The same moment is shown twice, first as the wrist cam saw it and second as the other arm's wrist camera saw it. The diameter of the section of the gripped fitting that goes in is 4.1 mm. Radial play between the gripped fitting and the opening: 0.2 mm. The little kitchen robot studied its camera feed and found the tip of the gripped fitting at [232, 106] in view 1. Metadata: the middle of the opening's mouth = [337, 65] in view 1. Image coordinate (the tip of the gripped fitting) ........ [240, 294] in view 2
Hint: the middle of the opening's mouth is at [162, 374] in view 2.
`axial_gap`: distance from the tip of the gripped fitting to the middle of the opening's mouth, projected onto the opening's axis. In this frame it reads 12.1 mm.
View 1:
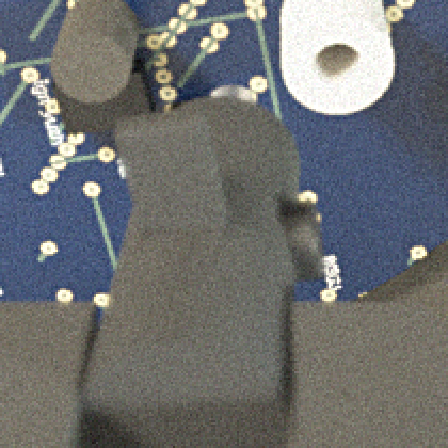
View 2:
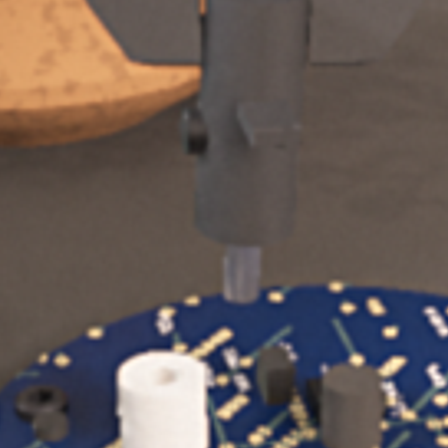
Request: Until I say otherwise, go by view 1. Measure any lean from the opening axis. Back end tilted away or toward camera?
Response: toward

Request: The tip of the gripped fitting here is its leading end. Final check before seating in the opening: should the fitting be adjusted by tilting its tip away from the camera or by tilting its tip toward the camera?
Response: It should be adjusted by tilting its tip 2° toward the camera.

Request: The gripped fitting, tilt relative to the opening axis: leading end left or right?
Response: Right

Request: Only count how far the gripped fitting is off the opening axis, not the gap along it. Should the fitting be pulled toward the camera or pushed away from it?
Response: pushed
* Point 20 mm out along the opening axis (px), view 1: [350, 186]
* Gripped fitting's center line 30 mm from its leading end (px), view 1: [196, 340]
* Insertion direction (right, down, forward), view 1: [0.01, -0.46, 0.89]
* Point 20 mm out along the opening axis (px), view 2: [159, 223]
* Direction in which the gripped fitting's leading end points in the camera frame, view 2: [-0.07, 0.89, 0.45]
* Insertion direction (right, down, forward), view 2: [-0.02, 0.91, 0.42]
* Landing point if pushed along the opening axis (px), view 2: [240, 384]
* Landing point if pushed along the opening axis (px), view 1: [236, 40]
